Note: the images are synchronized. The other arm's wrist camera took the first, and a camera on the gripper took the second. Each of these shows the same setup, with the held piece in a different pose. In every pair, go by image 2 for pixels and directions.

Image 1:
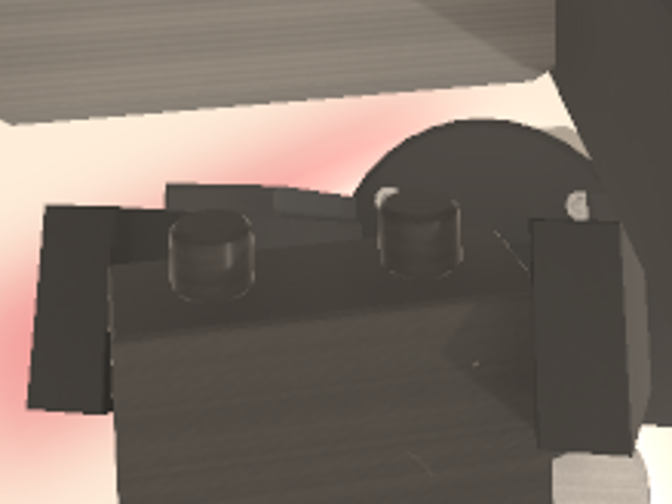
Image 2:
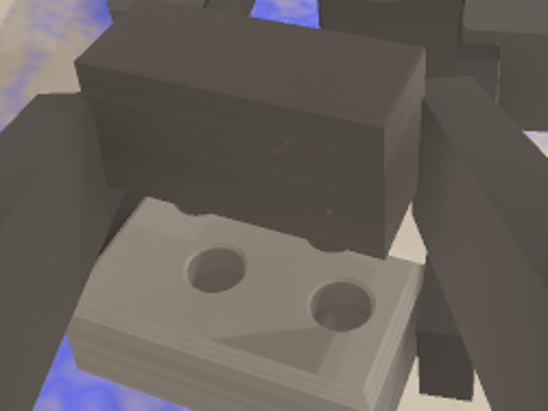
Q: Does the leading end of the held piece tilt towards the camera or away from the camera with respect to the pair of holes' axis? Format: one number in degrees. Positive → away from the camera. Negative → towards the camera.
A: 0
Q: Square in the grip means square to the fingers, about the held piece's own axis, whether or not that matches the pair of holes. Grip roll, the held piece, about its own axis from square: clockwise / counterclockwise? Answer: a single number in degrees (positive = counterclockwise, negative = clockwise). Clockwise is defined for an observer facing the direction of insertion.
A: -25
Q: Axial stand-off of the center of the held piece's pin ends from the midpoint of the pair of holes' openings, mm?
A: 14.2 mm

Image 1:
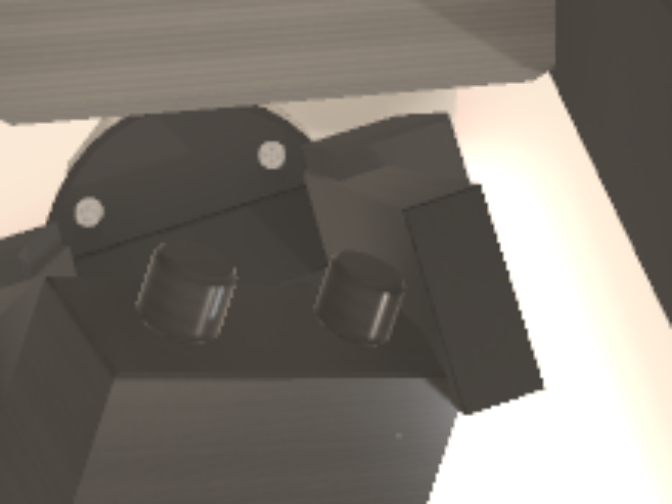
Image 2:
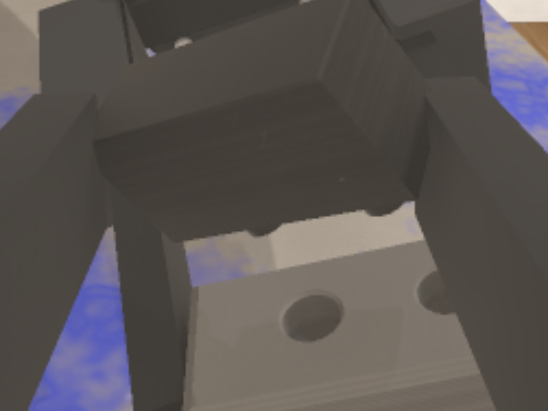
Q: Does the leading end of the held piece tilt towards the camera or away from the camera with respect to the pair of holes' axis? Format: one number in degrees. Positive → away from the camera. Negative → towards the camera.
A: 0
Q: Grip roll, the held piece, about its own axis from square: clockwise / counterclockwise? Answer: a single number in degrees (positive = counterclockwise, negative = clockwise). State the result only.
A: -22
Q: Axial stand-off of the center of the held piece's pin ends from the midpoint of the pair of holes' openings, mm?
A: 18.1 mm

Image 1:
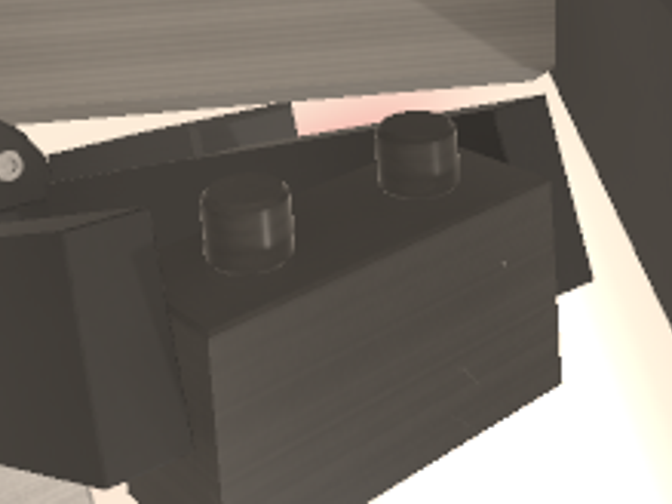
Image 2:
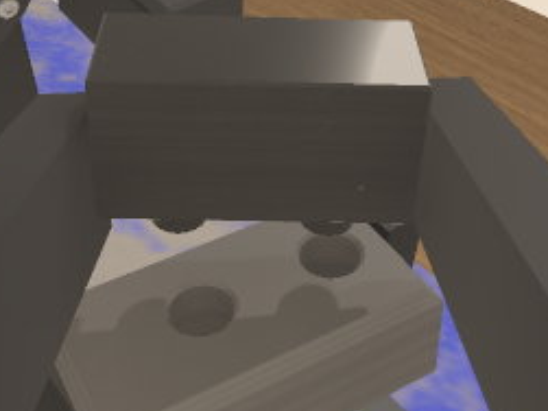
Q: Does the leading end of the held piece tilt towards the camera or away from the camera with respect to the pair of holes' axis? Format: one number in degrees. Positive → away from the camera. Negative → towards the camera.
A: 1
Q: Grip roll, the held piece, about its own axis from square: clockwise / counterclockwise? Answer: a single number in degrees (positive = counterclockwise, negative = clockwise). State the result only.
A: 0
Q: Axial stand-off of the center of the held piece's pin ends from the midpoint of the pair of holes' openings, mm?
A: 6.9 mm

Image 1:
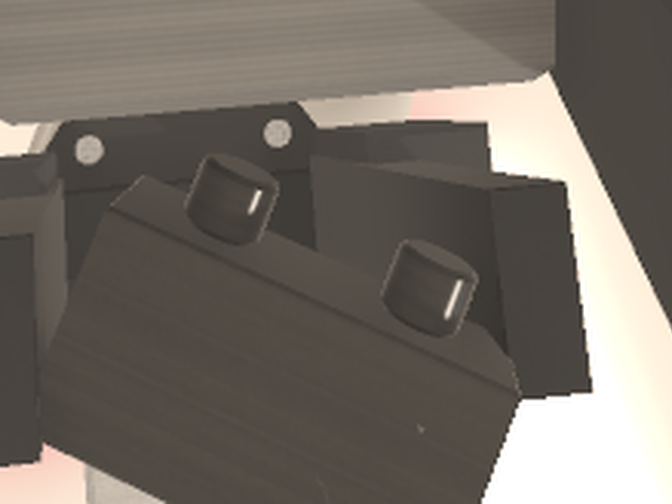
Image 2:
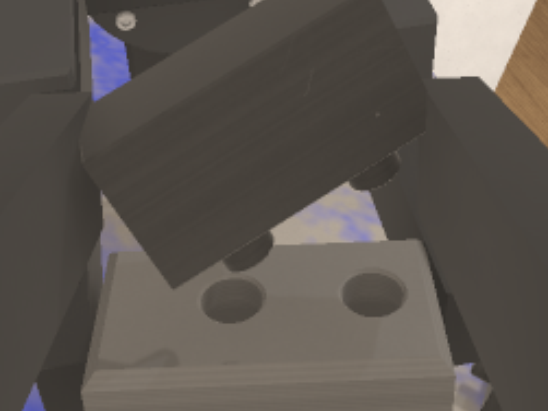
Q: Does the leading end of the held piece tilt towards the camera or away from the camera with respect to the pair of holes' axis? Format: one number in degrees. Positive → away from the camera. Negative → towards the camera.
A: -2
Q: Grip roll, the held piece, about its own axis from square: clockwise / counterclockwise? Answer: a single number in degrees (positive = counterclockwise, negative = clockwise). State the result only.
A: 16
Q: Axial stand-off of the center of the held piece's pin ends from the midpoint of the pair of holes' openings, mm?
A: 14.0 mm

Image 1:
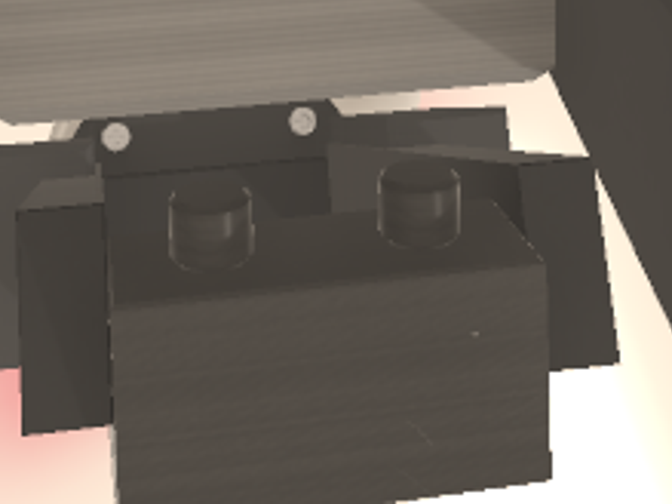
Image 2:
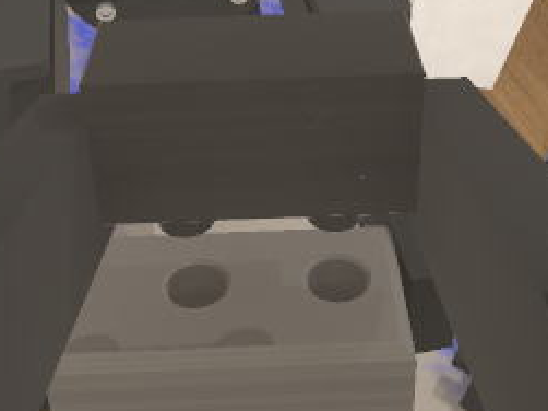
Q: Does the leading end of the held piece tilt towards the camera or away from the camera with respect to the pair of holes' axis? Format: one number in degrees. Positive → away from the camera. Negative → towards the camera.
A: 0
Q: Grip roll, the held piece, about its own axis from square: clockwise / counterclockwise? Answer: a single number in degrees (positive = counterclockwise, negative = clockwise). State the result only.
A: 0
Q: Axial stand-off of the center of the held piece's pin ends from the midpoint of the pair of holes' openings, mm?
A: 11.3 mm
